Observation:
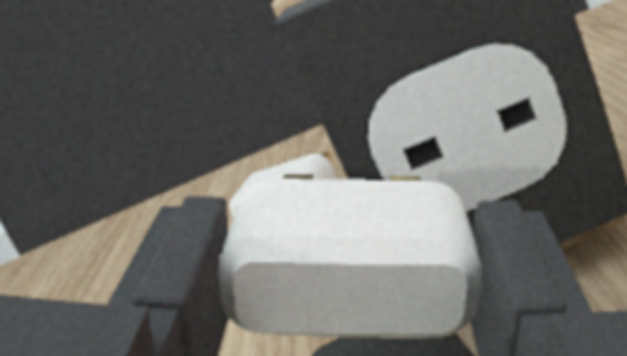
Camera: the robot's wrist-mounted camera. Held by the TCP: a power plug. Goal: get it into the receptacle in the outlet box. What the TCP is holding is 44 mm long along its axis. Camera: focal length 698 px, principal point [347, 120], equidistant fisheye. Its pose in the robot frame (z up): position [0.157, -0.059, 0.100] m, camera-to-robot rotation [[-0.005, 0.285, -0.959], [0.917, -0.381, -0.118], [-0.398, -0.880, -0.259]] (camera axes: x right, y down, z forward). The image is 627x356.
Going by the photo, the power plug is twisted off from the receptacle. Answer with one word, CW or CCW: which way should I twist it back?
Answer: CCW
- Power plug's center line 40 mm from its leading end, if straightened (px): [352, 276]
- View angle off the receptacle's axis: 20.1°
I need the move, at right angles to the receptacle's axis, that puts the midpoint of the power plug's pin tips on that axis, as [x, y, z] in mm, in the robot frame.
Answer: [0.0, 26.8, -2.6]
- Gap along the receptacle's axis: 7 mm
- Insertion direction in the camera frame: [0.00, -0.28, 0.96]
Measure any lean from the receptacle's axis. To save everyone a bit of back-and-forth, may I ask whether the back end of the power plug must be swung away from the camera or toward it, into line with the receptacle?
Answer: Toward
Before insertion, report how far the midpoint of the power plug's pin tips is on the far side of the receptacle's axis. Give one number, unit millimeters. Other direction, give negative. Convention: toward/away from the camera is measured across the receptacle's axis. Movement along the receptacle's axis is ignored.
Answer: +1
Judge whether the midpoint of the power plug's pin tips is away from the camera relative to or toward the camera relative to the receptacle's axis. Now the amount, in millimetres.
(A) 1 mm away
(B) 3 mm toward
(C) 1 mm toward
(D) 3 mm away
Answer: A
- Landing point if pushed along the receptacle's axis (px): [351, 170]
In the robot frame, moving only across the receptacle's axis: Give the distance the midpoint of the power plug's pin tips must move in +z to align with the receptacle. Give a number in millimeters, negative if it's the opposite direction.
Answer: -3
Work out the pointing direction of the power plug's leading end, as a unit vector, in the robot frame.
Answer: [-1.00, 0.02, 0.04]
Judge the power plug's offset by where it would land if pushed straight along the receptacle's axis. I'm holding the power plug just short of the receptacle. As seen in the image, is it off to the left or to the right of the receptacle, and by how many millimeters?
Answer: To the left, 27 mm
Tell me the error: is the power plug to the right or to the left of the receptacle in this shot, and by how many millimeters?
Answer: To the left, 27 millimeters
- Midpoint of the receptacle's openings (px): [470, 134]
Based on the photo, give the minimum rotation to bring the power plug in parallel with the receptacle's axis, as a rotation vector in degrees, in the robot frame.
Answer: [0, -2, 1]
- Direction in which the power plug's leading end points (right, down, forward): [0.01, -0.33, 0.95]
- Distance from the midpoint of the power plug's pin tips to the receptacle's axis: 27 mm
